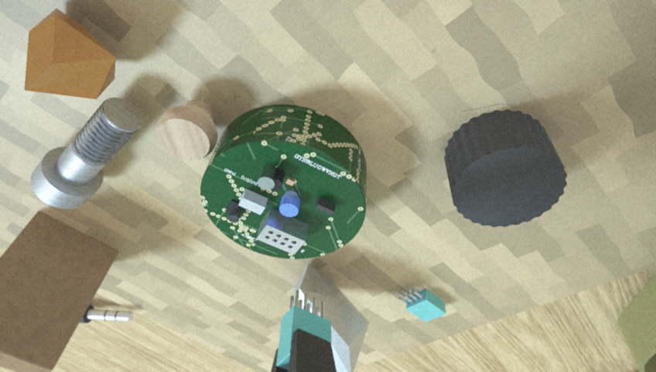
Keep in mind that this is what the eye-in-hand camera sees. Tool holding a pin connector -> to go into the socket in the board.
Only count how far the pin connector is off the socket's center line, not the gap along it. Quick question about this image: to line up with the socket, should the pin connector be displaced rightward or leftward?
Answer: It should be displaced leftward.
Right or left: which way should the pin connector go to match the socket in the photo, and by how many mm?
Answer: Left, 13.8 mm
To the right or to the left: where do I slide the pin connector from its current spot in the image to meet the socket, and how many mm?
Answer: To the left, 13.8 mm
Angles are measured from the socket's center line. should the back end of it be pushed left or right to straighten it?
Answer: left
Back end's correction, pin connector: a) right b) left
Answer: b
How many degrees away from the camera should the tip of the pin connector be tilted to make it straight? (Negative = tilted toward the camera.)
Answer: -9°
